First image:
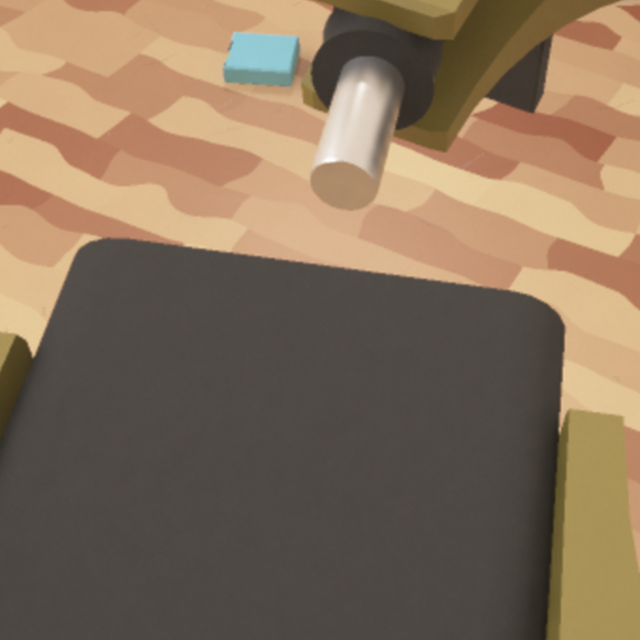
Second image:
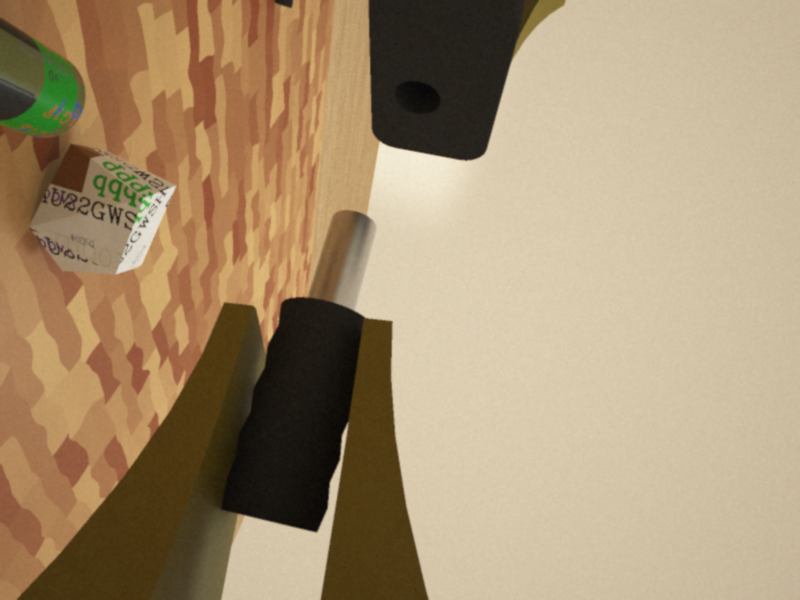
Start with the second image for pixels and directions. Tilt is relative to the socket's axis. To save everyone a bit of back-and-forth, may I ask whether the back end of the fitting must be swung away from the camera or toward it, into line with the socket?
Away
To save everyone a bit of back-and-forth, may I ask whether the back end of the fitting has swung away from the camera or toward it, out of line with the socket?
Toward
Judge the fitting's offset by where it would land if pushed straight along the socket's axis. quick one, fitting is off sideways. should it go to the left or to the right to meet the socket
to the right
